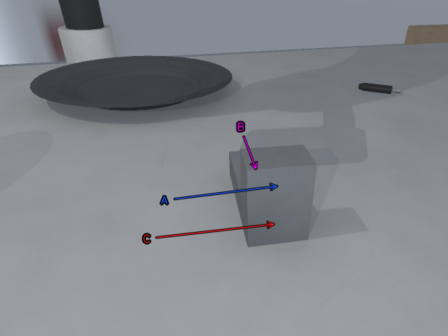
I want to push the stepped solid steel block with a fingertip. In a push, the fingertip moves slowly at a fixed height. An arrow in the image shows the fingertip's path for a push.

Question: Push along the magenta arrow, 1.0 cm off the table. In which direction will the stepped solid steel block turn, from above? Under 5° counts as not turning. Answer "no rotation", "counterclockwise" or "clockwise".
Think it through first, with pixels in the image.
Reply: The push goes from (243, 136) to (255, 168).
In the image, it goes mostly down.
The center of mass is at (267, 188). Projected to the push's height, it's at (267, 197).
The push's line passes through the center of mass.
Pushing down, through the center of mass, slides it with almost no turn.
Answer: no rotation
